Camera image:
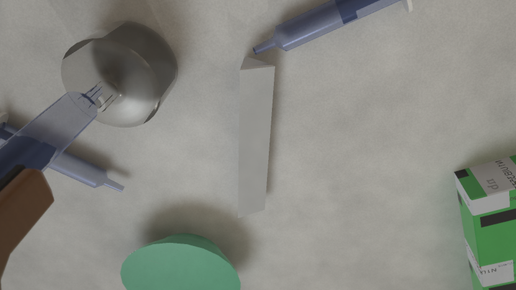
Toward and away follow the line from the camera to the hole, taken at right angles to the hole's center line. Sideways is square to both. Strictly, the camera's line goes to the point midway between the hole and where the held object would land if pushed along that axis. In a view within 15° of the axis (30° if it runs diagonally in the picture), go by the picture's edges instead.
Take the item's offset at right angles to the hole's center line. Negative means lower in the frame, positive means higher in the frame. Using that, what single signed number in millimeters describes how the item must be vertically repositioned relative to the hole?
-2.3 mm
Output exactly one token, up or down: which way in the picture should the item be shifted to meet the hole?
down
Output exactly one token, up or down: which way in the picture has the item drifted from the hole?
up
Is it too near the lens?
Yes
